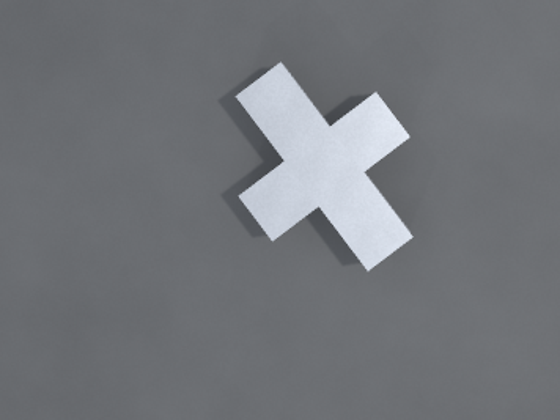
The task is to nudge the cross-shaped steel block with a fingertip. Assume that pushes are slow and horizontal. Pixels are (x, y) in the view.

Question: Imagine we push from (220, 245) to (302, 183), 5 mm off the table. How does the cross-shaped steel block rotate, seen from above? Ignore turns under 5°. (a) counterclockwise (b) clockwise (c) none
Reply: c
